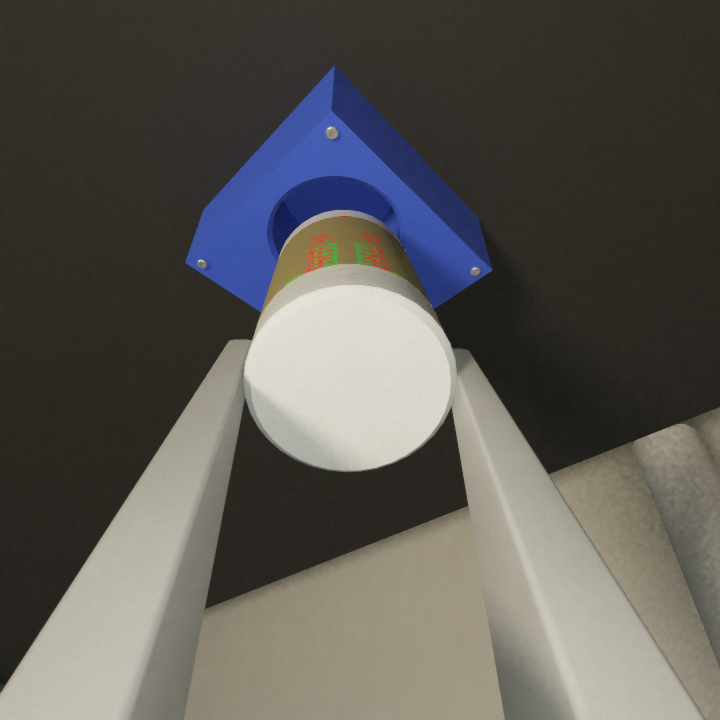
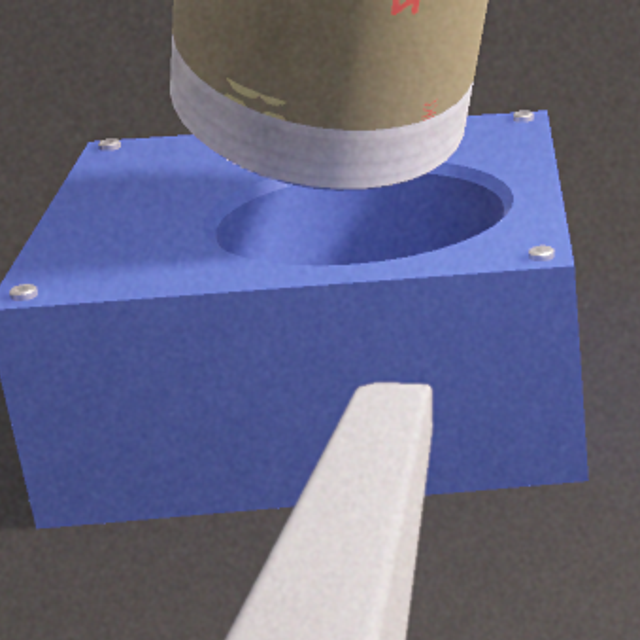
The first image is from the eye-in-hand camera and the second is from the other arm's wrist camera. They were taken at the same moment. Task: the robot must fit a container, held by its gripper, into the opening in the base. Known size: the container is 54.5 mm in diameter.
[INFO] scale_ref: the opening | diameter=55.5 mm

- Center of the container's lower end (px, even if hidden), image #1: (343, 275)
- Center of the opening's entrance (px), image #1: (336, 239)
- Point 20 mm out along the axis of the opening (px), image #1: (335, 268)
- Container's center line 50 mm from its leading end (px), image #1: (346, 321)
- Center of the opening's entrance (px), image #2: (360, 208)
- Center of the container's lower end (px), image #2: (319, 109)
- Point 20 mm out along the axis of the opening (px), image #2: (347, 107)
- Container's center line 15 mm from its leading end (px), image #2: (327, 40)
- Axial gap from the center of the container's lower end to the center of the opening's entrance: 20 mm
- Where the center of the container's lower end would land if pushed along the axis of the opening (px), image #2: (333, 209)
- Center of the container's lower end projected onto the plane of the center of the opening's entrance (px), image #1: (344, 247)
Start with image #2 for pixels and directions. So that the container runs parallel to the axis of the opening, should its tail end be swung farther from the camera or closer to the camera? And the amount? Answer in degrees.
Farther, 19°
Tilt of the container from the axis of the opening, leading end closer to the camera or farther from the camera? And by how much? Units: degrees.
Farther, 19°
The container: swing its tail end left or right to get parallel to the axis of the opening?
Left
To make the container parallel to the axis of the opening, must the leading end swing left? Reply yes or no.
No
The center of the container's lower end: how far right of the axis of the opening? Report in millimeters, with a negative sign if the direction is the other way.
-5
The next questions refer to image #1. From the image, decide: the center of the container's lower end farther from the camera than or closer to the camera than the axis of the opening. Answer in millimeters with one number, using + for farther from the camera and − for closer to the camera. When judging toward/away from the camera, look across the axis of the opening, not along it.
4
